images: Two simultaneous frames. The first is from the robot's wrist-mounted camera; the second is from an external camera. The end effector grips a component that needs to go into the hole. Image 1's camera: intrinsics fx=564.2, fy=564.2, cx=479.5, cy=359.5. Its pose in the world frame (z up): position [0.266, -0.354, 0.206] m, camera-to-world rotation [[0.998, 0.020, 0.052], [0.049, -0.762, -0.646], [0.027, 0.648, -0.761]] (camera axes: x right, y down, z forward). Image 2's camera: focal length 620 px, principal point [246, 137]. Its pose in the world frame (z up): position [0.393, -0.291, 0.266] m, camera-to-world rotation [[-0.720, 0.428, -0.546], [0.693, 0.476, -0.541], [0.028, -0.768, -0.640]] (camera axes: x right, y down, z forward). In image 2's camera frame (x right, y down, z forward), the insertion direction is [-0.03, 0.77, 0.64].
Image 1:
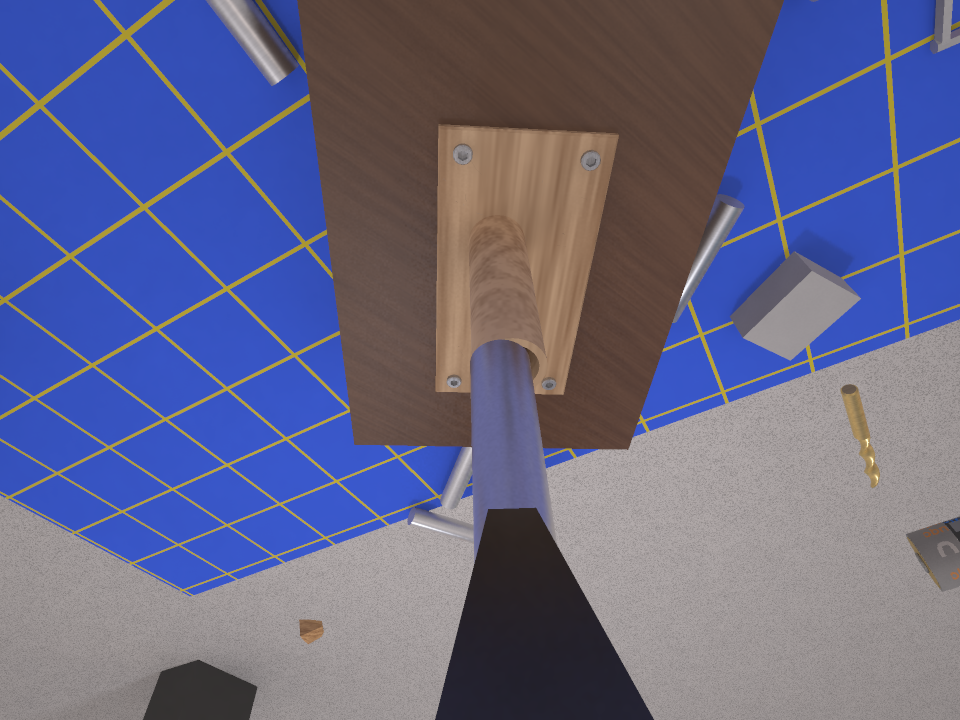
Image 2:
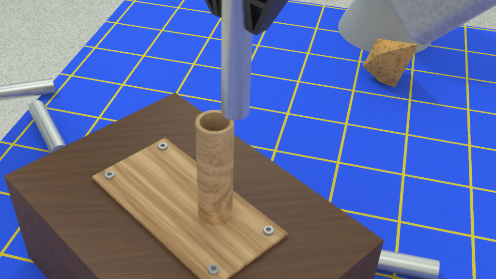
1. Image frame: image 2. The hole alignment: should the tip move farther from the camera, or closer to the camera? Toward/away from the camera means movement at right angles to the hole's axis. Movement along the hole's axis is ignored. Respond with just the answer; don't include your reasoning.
Farther

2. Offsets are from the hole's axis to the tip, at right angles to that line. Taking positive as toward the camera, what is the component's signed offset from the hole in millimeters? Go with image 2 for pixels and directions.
+3.7 mm
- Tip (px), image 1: [499, 363]
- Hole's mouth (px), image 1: [509, 368]
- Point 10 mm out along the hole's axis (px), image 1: [513, 406]
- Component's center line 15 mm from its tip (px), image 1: [505, 430]
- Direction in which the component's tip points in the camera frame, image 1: [-0.03, -0.64, 0.77]
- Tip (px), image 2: [235, 111]
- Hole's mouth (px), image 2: [214, 121]
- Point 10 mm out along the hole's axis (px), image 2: [214, 99]
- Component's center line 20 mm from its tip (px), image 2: [236, 62]
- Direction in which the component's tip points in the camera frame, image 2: [-0.03, 0.76, 0.64]
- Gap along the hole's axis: 7.5 mm
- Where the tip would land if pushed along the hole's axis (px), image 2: [234, 128]
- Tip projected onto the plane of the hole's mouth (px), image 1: [497, 335]

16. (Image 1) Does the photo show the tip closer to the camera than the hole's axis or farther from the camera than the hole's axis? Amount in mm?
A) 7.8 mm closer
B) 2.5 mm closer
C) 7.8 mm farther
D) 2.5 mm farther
A

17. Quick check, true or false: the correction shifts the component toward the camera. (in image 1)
False
